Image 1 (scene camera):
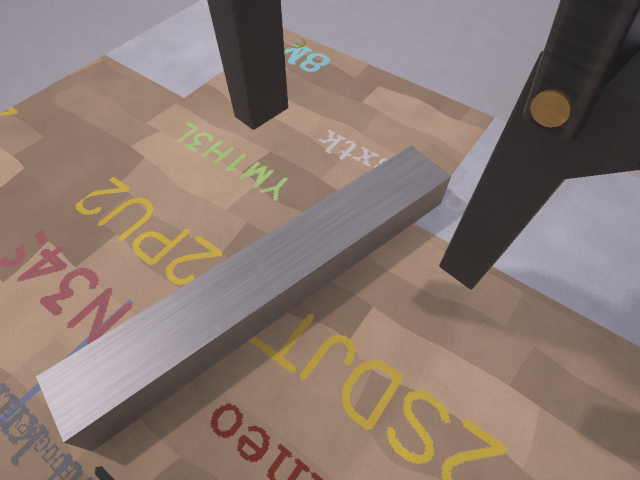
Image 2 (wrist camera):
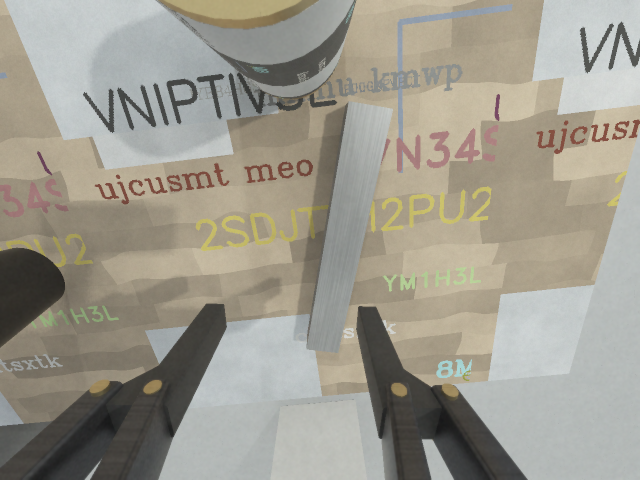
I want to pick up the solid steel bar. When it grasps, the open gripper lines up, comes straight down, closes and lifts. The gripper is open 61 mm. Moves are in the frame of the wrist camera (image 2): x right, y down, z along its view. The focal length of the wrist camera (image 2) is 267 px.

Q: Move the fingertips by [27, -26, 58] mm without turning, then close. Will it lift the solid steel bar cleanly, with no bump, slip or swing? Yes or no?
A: No

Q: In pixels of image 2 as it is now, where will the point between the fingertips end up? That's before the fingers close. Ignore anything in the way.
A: [340, 254]

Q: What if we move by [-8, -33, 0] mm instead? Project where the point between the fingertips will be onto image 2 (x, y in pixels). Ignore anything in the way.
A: [273, 246]

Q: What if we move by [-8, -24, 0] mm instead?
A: [273, 265]

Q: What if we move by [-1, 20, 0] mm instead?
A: [288, 360]

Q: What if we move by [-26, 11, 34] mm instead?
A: [254, 319]
